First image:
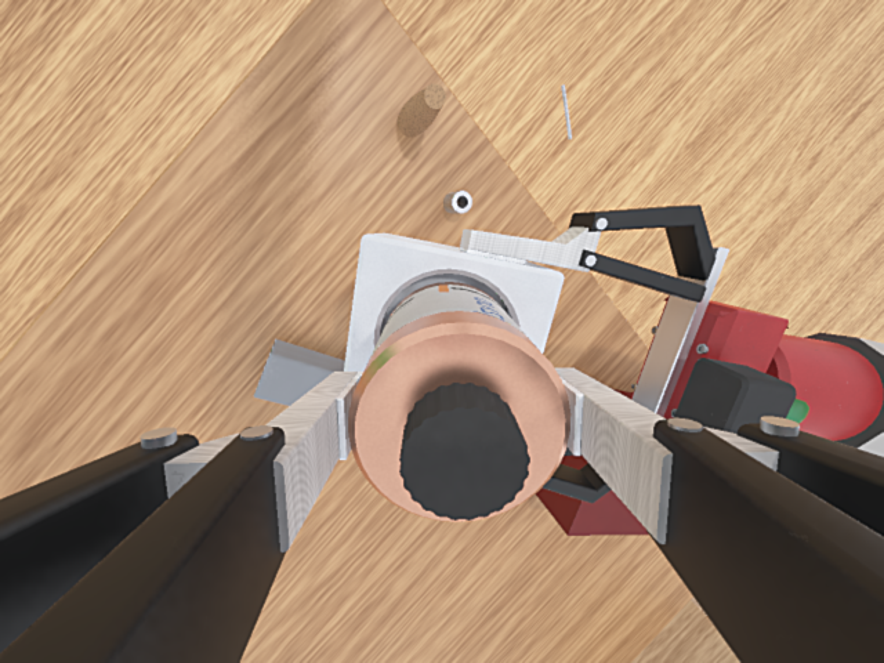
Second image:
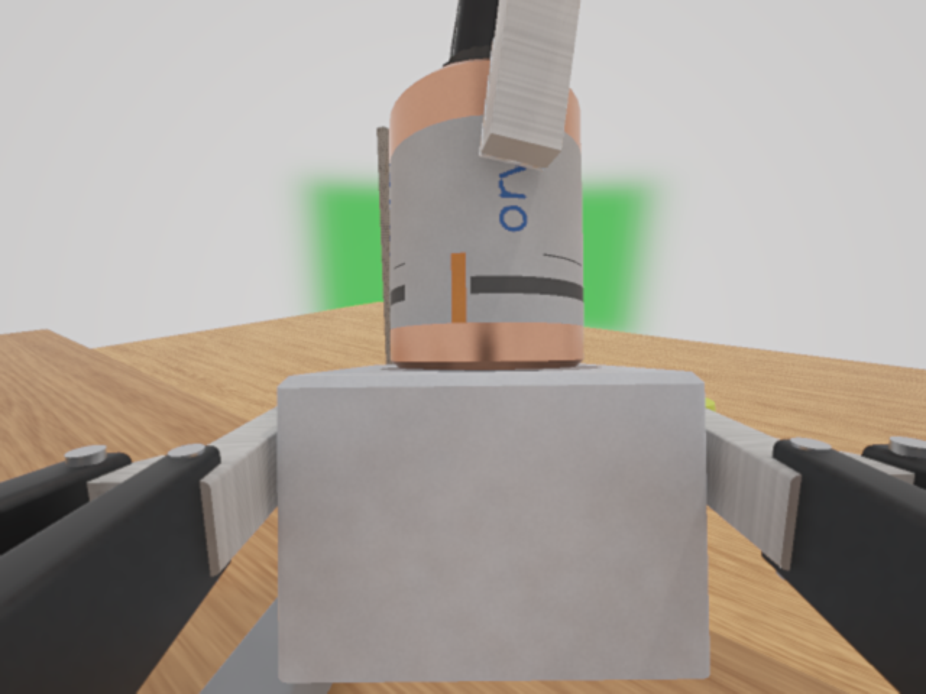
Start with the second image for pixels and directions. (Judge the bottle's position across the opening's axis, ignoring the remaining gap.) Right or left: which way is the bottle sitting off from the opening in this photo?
left

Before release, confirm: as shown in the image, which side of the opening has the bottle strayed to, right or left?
Left
